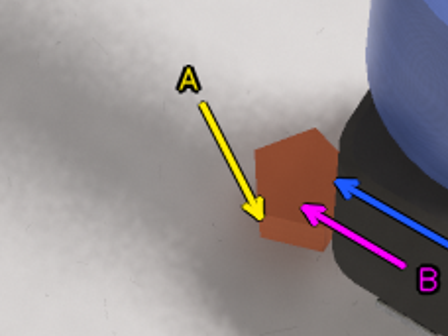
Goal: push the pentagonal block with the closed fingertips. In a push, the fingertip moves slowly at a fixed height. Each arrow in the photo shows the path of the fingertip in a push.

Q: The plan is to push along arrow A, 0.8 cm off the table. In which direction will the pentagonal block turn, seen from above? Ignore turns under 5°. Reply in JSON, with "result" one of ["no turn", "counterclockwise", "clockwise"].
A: {"result": "counterclockwise"}
